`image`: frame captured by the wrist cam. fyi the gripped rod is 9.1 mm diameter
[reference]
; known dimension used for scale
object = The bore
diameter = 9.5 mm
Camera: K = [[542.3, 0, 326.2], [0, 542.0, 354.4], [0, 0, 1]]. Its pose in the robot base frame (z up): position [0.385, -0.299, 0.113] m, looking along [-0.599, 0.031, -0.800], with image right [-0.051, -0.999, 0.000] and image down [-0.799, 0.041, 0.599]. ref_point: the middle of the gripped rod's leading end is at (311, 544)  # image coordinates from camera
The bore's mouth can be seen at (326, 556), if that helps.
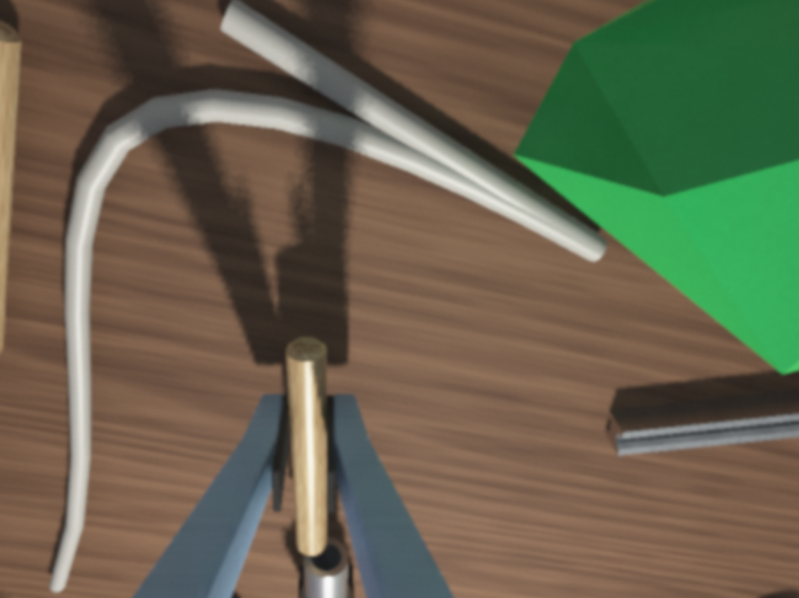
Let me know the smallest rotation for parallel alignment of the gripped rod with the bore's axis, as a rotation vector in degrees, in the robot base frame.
[0, 0, 0]

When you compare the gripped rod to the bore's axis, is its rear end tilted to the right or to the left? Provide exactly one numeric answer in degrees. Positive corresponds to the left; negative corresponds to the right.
0

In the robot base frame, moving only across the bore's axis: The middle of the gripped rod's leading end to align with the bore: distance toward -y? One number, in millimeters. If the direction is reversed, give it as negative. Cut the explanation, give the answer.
4.4

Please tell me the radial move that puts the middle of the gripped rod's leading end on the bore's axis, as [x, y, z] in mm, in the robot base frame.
[-0.2, -4.4, 2.2]

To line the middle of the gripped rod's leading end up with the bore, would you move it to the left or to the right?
right

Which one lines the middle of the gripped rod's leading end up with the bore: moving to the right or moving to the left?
right

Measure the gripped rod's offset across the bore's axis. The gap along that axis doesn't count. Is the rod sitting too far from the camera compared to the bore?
Yes

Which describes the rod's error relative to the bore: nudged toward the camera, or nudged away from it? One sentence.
It's nudged away from the camera.

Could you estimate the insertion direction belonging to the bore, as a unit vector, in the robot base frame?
[-1.00, 0.05, 0.00]

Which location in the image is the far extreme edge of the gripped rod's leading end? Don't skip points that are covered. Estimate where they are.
(311, 535)

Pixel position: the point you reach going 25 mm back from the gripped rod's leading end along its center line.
(310, 491)

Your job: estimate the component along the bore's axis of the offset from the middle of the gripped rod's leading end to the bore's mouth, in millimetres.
3.1

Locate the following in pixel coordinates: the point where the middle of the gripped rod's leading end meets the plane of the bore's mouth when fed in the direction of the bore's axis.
(311, 550)
